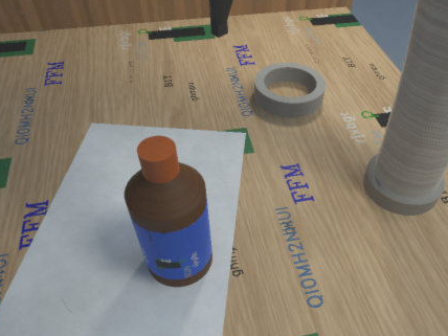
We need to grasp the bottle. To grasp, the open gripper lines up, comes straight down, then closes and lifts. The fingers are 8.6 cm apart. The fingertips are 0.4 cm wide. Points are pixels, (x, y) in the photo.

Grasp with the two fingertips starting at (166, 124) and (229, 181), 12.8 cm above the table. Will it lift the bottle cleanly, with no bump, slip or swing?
No.
